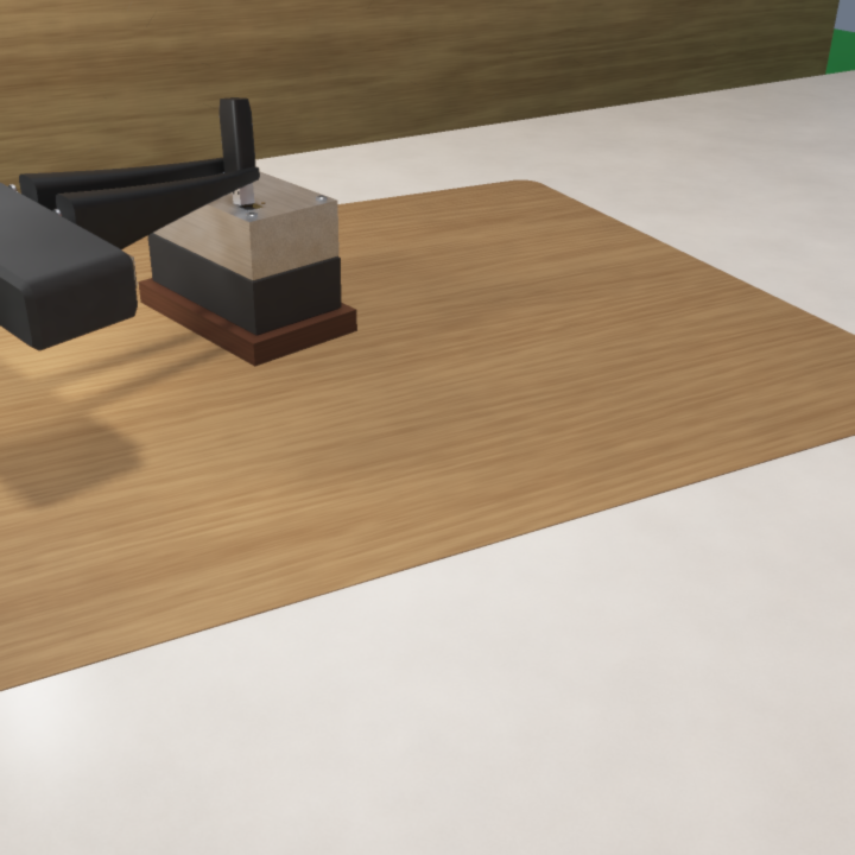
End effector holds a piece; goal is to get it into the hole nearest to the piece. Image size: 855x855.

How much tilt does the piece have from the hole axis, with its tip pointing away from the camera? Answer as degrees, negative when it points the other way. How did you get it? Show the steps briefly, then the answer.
If it were straight, the piece would be seen about 73° from end-on
It's seen about 80° from end-on
Its rear end leans 80 - 73 = 7° farther from the camera, so its tip points closer to the camera
Final answer: -7

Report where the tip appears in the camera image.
(243, 203)

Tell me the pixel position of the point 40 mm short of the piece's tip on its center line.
(235, 115)

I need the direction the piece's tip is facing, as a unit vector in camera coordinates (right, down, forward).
[0.02, 0.92, 0.38]

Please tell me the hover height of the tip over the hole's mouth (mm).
0.8 mm

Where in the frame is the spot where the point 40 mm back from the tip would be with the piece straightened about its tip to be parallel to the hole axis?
(237, 117)

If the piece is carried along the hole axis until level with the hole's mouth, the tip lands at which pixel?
(243, 205)
